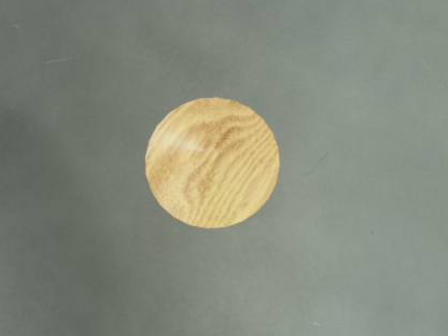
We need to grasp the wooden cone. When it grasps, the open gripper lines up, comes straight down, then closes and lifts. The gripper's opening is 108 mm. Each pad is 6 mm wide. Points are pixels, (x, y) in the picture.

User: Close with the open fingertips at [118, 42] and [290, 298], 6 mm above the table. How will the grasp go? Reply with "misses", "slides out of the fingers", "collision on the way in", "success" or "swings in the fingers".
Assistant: slides out of the fingers
